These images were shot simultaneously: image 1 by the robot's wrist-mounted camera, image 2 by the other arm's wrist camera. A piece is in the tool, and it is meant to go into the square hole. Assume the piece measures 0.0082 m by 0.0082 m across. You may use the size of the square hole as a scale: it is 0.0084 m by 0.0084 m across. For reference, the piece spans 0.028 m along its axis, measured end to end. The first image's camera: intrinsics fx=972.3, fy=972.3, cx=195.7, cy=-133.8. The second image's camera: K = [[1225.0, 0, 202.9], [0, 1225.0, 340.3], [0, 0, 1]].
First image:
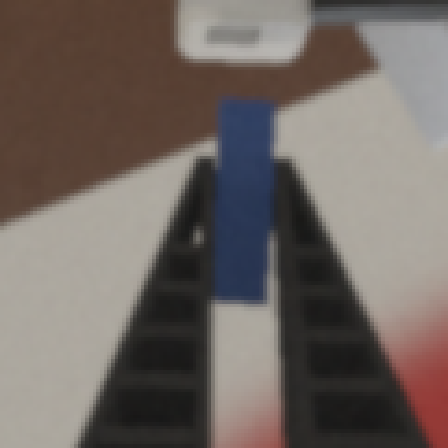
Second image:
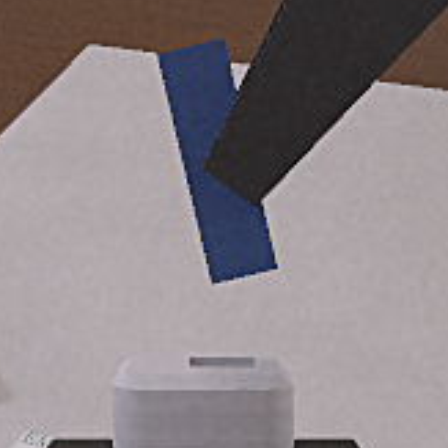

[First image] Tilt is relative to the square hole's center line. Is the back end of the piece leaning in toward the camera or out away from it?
away

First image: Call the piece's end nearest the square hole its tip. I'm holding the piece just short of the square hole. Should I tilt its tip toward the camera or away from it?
Away from the camera.

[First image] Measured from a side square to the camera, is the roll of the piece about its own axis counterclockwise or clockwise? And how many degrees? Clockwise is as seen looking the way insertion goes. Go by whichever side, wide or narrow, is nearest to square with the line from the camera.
Can't tell exactly from this view: somewhere between 11° clockwise and 22° counterclockwise. I'd look again from closer, or from another side.

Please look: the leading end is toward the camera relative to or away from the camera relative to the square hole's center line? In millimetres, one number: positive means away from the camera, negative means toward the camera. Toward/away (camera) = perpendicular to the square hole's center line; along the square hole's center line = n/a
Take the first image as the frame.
-2.3

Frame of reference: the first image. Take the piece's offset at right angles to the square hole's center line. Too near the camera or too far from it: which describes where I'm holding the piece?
Too near the camera.

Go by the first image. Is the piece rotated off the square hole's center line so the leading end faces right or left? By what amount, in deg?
right, 3°
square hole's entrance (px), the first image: (232, 36)
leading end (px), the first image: (247, 101)
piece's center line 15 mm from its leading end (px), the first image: (242, 204)
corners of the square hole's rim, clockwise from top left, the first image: (207, 26), (260, 28), (256, 46), (205, 44)
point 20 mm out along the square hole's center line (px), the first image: (231, 163)
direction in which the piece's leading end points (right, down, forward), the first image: [0.07, -0.96, 0.28]
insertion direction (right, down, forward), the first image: [0.03, -0.87, 0.50]
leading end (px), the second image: (243, 275)
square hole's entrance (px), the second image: (223, 362)
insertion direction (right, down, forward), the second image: [0.00, 0.99, 0.13]
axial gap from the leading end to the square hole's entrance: 11.2 mm
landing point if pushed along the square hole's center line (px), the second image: (243, 364)
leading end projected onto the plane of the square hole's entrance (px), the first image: (247, 31)

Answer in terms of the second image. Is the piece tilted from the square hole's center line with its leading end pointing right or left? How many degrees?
right, 13°

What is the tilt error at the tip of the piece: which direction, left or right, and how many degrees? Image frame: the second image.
Right, 13°
